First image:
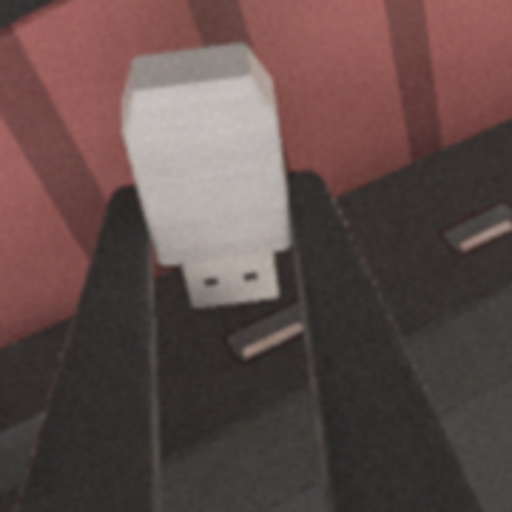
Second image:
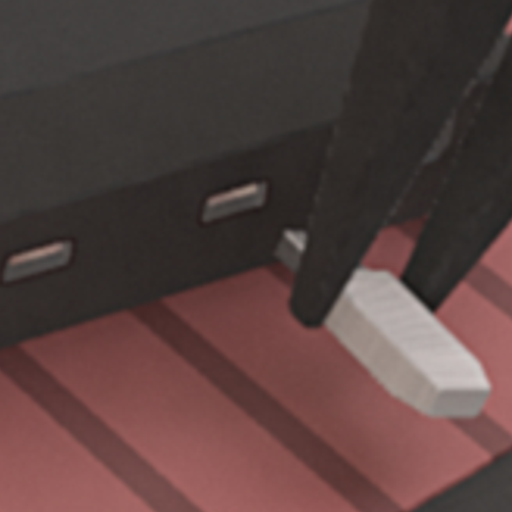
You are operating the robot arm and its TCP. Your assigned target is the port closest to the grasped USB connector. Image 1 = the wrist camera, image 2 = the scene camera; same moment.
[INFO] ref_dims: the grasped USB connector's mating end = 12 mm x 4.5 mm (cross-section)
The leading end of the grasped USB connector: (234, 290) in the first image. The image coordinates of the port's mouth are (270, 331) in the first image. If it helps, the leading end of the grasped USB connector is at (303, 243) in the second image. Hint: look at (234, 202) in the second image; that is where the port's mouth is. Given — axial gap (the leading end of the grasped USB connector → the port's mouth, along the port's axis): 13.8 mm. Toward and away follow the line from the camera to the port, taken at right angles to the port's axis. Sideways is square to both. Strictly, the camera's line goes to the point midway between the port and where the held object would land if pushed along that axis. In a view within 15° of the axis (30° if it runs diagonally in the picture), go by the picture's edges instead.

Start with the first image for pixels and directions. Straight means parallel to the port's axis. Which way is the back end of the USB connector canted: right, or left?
It's canted left.
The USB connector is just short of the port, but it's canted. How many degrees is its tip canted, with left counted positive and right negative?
-3°
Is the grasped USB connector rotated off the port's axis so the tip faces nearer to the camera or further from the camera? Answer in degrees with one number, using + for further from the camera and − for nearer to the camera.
1
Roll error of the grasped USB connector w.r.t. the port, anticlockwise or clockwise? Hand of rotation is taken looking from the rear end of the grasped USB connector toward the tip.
clockwise
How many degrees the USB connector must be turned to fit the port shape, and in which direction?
24° counterclockwise
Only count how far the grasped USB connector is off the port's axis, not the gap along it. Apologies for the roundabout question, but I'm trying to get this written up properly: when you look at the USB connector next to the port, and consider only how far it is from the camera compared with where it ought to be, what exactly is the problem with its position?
It's too close to the camera
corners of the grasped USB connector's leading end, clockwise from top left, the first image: (190, 282), (276, 271), (279, 297), (192, 309)
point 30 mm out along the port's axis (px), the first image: (260, 197)
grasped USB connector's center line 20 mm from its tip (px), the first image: (216, 197)
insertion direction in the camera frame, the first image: [0.03, 0.69, 0.72]
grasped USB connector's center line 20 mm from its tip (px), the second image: (375, 316)
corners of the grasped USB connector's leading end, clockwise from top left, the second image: (285, 231), (333, 234), (320, 255), (273, 253)
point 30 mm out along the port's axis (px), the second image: (331, 312)
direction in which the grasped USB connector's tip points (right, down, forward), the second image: [-0.56, -0.49, 0.67]
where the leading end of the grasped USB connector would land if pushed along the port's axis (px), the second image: (259, 194)
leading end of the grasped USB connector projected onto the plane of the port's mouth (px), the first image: (240, 346)
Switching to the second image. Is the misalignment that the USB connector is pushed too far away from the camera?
Yes
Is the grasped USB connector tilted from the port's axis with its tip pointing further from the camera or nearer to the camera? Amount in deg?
2° nearer
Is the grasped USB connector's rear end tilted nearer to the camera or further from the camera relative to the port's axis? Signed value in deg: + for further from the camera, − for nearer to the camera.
2
